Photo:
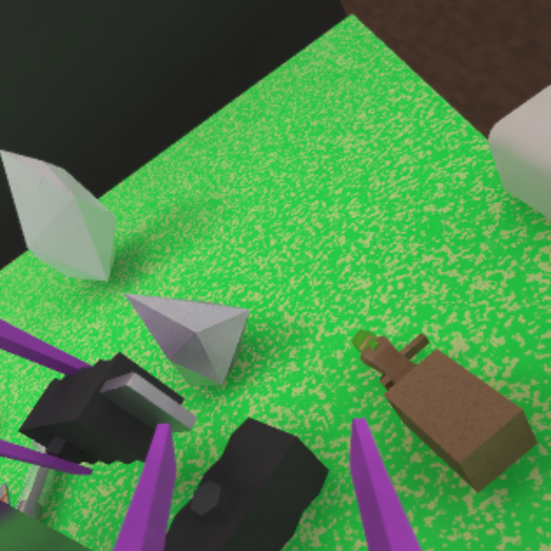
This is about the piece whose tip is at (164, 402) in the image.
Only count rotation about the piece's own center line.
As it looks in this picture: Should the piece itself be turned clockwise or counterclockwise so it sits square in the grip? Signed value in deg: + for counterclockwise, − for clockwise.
12
